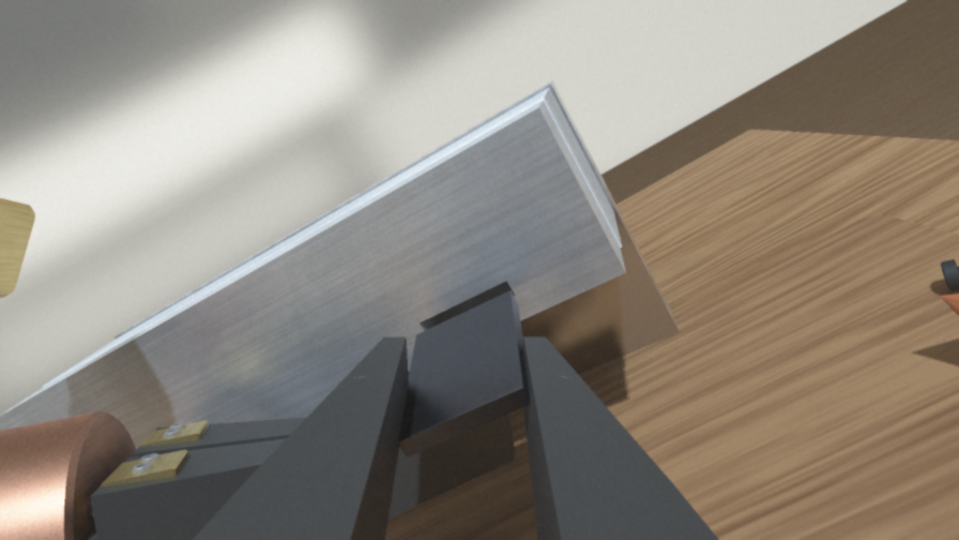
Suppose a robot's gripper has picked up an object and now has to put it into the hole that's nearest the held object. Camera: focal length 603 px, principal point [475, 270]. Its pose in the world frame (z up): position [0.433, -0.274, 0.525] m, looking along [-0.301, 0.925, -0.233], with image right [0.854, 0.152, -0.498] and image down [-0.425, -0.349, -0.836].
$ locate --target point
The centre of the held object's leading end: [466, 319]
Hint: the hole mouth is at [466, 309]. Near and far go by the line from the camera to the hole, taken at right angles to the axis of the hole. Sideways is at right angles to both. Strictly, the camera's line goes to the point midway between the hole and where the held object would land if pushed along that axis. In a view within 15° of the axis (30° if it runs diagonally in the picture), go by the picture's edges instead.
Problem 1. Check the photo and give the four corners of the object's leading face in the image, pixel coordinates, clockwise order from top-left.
[416, 334], [510, 290], [517, 303], [424, 347]

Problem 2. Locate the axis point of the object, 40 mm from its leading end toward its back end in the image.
[464, 397]

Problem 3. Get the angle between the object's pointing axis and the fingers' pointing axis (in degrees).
0°

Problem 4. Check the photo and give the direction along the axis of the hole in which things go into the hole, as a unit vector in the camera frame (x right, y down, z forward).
[0.15, -0.35, 0.92]

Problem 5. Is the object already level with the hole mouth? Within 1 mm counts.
no

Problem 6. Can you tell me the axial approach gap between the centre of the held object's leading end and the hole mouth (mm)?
9.2 mm

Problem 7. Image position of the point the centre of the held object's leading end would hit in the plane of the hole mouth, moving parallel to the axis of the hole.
[471, 306]

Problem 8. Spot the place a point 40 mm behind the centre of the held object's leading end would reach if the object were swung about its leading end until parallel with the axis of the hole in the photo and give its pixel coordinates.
[438, 391]

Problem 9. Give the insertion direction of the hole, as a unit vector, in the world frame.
[0.00, 1.00, 0.00]

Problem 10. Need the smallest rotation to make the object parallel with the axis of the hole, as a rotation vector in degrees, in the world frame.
[-6, 0, -7]

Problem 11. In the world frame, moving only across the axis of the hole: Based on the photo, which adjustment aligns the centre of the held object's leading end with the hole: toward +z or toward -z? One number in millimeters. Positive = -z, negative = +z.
+0.1

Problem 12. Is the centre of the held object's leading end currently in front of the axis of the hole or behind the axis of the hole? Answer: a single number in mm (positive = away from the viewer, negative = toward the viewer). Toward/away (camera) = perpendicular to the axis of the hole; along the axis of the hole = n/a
-1.6

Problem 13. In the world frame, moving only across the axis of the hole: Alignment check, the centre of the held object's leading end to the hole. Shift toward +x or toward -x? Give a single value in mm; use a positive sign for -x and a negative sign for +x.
+2.0

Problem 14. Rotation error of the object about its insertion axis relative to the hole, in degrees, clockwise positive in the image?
+3

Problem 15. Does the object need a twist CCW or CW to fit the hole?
It needs a 3° twist CCW.

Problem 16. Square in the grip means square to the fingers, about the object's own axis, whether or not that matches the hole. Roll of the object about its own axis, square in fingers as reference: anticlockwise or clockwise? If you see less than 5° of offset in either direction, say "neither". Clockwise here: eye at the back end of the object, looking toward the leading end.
anticlockwise
